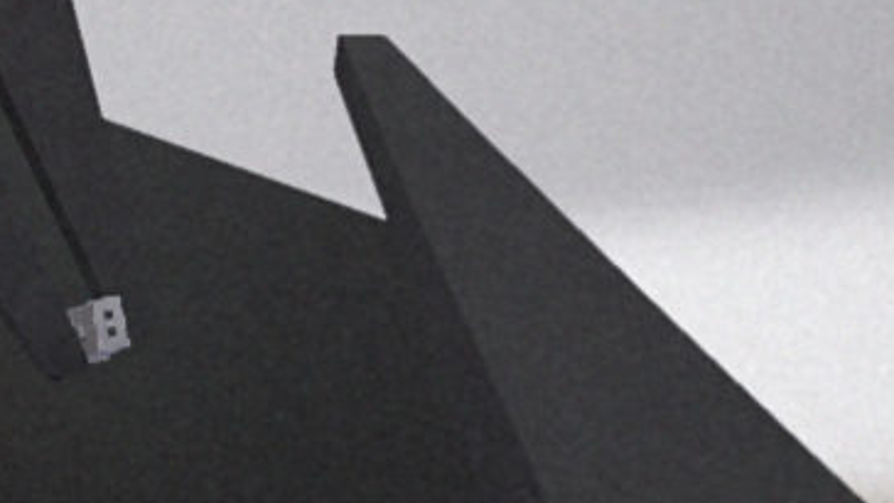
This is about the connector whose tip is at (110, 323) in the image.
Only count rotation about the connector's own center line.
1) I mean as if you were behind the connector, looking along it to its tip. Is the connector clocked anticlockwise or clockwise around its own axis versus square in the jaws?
anticlockwise
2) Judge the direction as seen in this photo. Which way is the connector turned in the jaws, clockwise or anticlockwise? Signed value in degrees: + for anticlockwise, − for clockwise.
-15
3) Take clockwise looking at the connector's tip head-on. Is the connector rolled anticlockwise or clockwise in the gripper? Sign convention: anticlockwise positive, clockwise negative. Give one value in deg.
-15
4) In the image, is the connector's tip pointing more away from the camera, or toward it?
toward
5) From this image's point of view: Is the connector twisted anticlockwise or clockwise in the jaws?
clockwise
